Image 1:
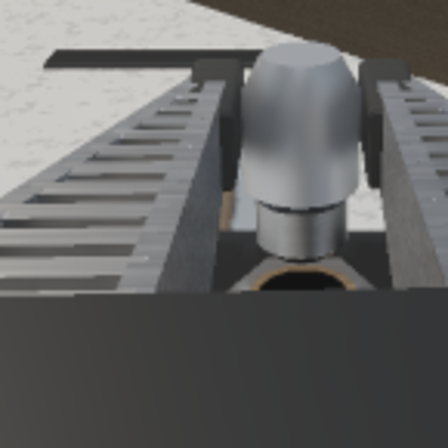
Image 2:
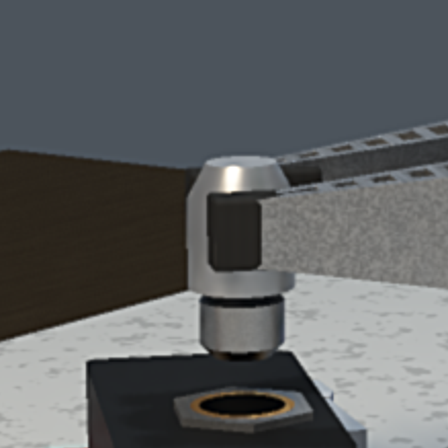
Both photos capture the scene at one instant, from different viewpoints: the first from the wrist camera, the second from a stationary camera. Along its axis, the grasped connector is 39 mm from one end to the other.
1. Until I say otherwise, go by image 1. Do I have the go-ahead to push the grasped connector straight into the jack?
Yes. It's lined up and straight, so guide it straight in.
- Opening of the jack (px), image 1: x=302, y=294
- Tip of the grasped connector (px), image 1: x=302, y=247
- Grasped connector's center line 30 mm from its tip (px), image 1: x=301, y=100
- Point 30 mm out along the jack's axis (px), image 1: x=301, y=153
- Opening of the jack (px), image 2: x=242, y=404
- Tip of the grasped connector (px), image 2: x=242, y=354
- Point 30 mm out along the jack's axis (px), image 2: x=241, y=259
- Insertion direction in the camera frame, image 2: [0.04, 0.94, 0.34]
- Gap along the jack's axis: 10.5 mm
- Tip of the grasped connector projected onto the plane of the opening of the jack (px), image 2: x=242, y=404
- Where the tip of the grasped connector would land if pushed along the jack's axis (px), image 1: x=302, y=294
